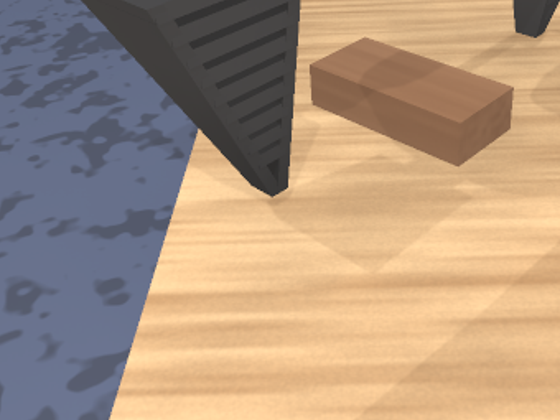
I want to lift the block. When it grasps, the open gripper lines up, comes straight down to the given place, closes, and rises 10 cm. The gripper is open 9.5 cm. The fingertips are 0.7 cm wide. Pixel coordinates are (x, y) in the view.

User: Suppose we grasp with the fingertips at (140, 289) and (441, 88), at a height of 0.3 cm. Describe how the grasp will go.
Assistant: It's held firmly, and lifts cleanly.
